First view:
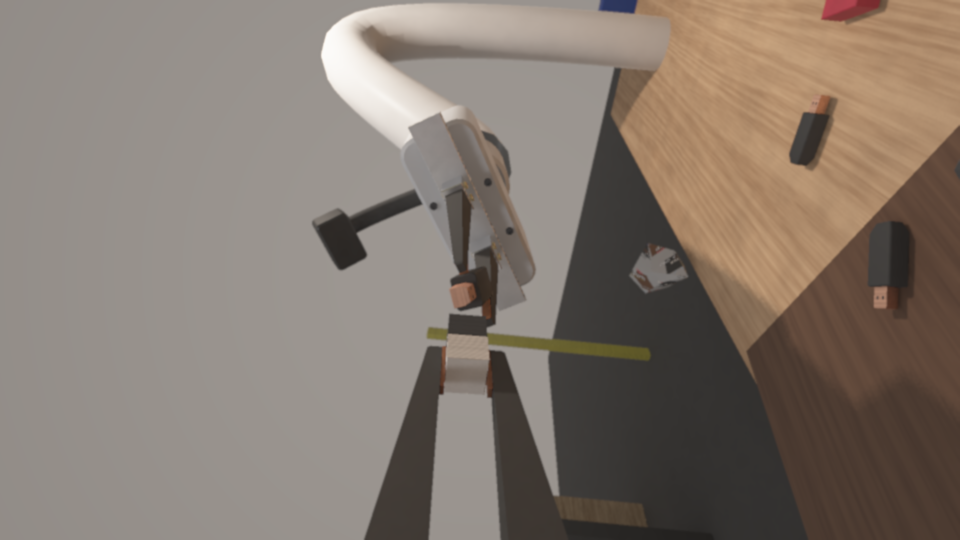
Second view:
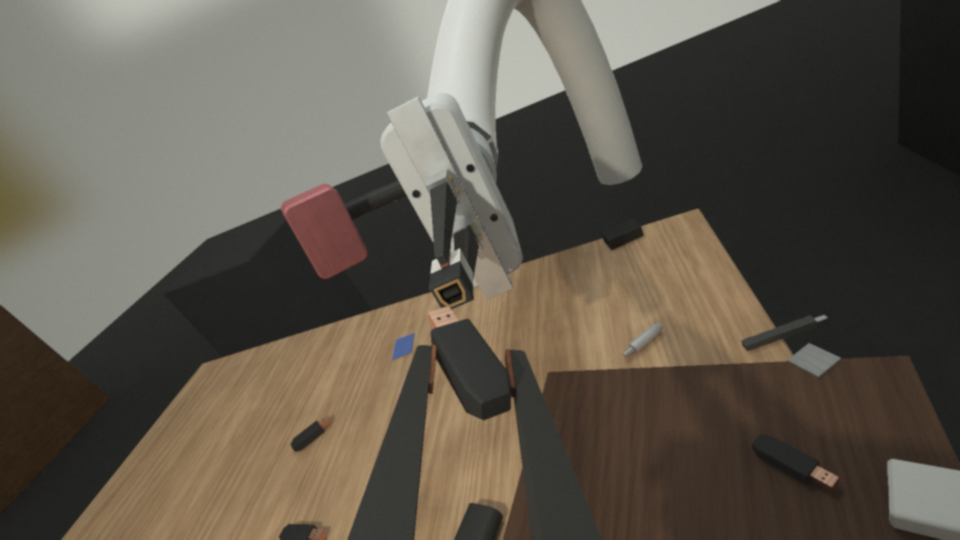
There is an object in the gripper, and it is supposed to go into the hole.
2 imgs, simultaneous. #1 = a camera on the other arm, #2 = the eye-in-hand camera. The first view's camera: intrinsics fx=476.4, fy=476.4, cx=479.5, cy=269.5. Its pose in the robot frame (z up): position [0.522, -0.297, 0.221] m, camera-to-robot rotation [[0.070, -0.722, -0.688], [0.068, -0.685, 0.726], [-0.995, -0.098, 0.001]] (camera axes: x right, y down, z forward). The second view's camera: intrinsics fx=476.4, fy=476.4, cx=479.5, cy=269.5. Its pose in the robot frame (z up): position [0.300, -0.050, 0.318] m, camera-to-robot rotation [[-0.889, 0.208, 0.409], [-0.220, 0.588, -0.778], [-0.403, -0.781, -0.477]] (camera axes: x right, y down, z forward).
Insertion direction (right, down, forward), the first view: [0.03, 0.44, -0.90]
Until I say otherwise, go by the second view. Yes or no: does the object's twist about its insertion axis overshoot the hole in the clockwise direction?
Yes
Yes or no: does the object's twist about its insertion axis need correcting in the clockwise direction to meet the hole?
No
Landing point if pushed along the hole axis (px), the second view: (440, 293)
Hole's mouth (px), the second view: (451, 294)
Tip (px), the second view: (438, 316)
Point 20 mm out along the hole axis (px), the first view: (465, 302)
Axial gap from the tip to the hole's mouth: 18 mm
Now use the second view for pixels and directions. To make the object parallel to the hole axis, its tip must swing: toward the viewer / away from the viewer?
Away
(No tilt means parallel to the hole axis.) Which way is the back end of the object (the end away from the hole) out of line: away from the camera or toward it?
Away from the camera
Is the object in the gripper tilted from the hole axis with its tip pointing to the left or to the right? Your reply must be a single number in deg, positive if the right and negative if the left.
-23
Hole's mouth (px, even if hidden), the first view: (465, 330)
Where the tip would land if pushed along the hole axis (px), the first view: (459, 321)
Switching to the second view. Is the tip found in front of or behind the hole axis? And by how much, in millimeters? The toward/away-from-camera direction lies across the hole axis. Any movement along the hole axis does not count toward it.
0 mm
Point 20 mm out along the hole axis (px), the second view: (450, 321)
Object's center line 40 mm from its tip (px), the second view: (485, 389)
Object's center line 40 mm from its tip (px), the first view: (477, 283)
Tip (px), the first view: (460, 296)
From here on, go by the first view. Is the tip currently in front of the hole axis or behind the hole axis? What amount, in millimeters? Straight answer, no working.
In front, 4 mm
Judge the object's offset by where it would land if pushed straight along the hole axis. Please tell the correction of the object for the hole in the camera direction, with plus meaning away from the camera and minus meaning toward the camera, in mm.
+4 mm
